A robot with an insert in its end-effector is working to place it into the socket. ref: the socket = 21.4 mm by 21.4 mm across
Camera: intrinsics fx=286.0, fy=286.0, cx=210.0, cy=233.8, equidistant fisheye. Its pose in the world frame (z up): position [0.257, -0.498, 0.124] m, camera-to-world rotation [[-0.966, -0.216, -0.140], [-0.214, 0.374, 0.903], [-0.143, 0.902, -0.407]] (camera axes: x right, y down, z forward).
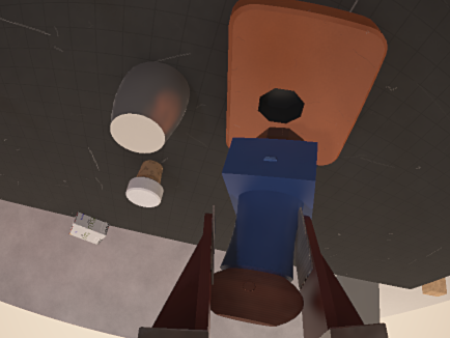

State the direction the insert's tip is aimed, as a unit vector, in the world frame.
[-0.11, -0.04, -0.99]
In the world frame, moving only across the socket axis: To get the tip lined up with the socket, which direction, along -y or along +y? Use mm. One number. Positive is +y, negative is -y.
-1.7
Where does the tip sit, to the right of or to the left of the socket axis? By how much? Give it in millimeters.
0.3 mm left
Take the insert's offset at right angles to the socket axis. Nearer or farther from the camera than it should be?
farther
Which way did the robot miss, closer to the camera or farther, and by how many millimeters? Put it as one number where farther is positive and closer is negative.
+1.7 mm
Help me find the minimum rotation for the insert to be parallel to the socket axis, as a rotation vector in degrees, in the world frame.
[2, -6, 0]
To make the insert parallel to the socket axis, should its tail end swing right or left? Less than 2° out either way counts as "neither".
Right
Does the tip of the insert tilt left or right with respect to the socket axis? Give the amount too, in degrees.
7° right
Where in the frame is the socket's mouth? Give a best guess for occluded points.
(281, 106)
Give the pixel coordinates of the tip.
(280, 143)
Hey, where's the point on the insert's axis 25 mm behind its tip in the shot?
(272, 190)
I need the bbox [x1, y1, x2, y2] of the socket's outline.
[258, 88, 304, 123]
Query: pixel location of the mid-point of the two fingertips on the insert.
(255, 219)
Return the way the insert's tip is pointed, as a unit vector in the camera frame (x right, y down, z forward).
[0.26, -0.89, 0.39]
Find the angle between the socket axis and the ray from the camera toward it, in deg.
39
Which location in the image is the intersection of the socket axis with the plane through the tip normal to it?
(281, 141)
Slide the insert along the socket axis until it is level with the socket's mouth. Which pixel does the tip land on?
(280, 109)
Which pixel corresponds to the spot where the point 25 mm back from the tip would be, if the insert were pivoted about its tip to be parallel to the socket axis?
(280, 191)
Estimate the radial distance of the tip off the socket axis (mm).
1.8
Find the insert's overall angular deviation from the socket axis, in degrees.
7
